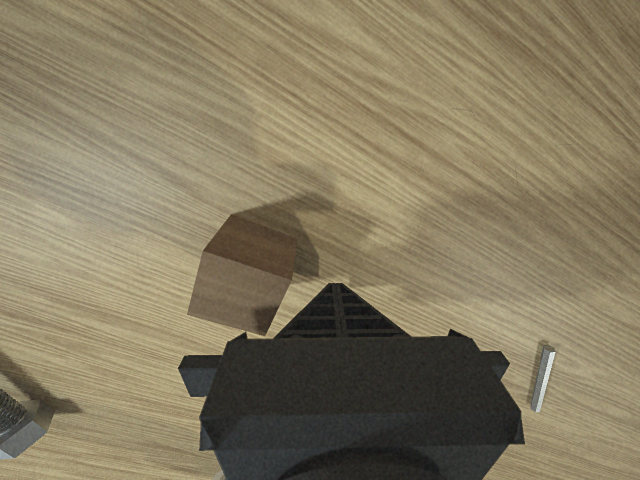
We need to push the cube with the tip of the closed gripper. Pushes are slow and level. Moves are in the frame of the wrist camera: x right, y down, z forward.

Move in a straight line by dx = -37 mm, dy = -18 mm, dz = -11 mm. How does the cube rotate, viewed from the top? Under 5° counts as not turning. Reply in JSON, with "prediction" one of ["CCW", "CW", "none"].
{"prediction": "CCW"}
